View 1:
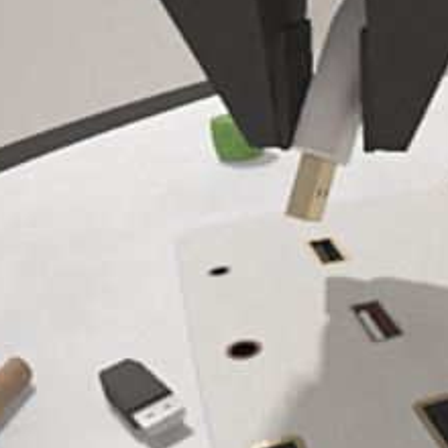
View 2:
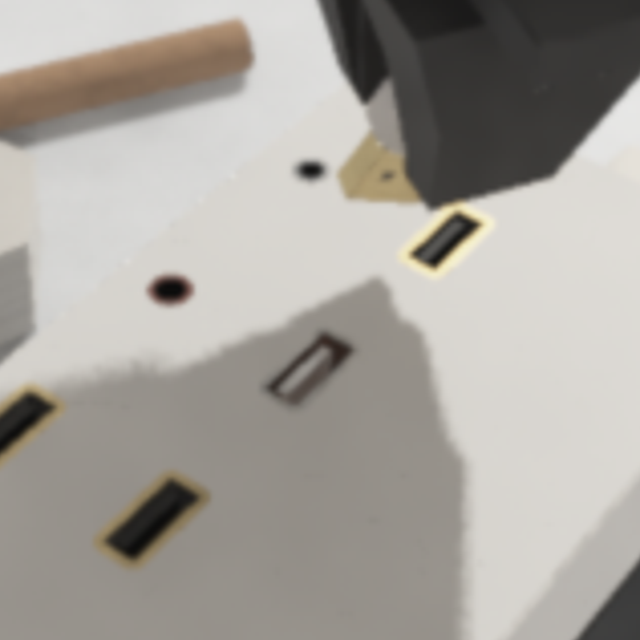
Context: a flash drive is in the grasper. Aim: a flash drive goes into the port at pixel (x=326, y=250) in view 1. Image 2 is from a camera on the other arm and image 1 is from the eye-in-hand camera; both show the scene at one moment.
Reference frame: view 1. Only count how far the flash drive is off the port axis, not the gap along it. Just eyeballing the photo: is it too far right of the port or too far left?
It's too far left.
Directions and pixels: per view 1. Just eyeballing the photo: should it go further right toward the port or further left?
It should go further right.
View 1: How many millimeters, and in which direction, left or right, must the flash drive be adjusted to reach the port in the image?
4.0 mm, right
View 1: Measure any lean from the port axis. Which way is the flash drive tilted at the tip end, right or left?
Left
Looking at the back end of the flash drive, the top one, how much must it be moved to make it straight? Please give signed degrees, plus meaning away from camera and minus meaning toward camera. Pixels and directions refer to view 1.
-18°
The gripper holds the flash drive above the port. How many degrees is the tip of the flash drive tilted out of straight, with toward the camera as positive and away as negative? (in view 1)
+18°
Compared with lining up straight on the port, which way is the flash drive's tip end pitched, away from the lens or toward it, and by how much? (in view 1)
Toward the lens, 18°
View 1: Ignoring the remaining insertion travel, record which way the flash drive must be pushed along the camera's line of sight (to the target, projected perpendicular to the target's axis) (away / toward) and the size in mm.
Away, 9.6 mm
